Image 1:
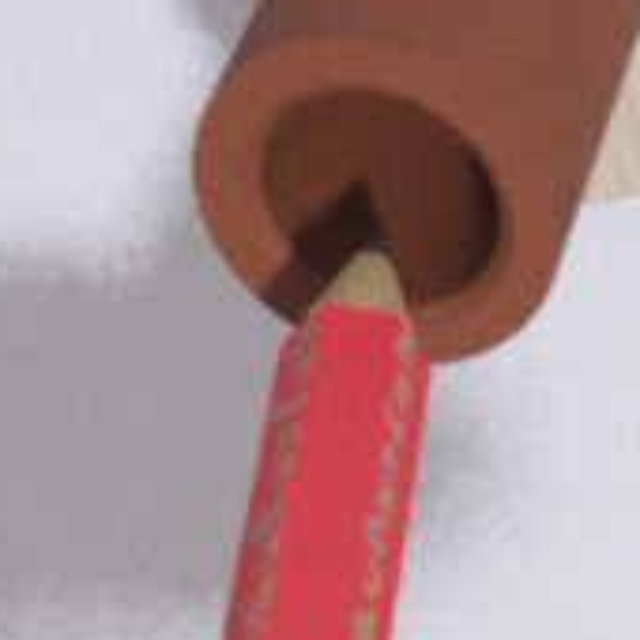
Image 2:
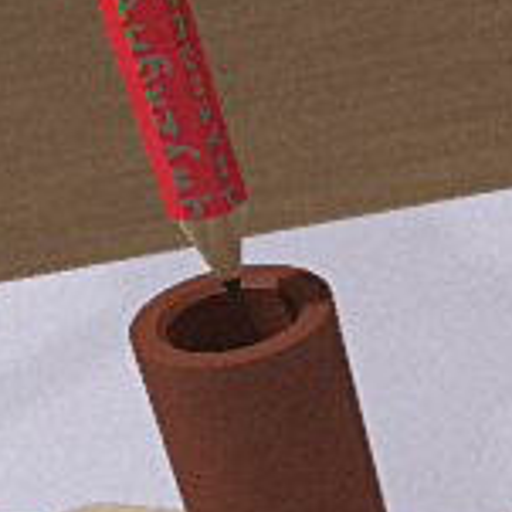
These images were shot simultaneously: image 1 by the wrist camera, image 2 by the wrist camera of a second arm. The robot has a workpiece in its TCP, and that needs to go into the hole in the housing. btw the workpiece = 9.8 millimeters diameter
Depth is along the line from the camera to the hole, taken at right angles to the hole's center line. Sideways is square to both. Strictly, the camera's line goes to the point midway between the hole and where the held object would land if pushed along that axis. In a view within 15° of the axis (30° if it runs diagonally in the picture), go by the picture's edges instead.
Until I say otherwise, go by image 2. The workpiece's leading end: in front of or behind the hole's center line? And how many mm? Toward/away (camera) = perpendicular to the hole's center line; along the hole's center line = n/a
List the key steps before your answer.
Image 2: leading end at [236, 297], hole at [231, 313]
Image 1: leading end at [377, 242], hole at [377, 210]
Let g be the gap along the axis, d the offset away from image 2's camera, and s the offset to the right in image 2
s ≈ 1.2 mm
In image 2 it looks 1.7 mm out along the axis: 0.89 g + 0.46 d = 1.7
In image 1 it looks 0.8 mm across the axis (right is positive): 0.98 d - 0.2 s = 0.8
Solving: g = 1.4 mm, d = 1.1 mm
So: Behind, 1.1 mm
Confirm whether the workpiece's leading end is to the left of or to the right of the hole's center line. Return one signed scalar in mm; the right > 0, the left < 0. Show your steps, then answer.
Leading end at [236, 297], hole at [231, 313]
Gap along the axis ≈ 1.4 mm
Pushed straight in, it lands at [239, 307]
Its miss has a component of 9.6 px to the right
Scale that way ≈ 8.24 px/mm
Offset = 9.6 / 8.24 = 1.2 mm
So: 1.2
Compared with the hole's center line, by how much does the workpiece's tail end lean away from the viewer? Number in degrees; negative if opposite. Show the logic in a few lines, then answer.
If it were straight, the workpiece would be seen about 63° from end-on
It's seen about 71° from end-on
Its tail end leans 71 - 63 = 8° away from the viewer, so its leading end points toward the viewer
So: 8
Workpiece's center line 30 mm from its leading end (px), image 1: [321, 555]
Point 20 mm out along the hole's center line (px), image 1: [299, 392]
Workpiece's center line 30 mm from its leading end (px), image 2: [161, 60]
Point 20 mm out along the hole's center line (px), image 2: [188, 165]
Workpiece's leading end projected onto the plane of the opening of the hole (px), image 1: [381, 230]
